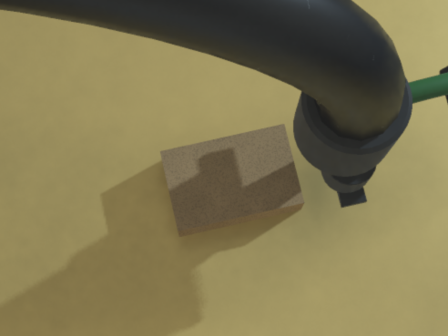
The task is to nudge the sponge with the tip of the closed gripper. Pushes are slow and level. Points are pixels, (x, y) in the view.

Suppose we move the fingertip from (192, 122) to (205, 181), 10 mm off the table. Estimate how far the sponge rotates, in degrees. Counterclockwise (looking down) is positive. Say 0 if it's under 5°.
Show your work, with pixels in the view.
In the view, it goes mostly down.
The center of mass is at (231, 180).
The push's line passes left of the center of mass.
Pushing down, left of the center of mass, turns it counterclockwise.
Answer: 22
